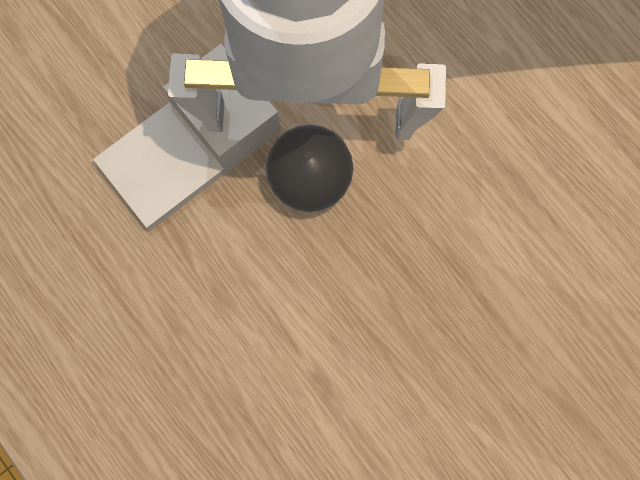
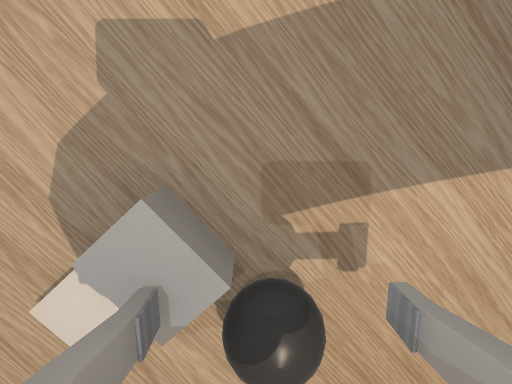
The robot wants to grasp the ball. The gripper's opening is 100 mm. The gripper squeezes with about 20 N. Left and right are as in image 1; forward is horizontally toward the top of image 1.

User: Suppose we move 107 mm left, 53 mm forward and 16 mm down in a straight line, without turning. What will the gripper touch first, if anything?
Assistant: The stepped plastic block
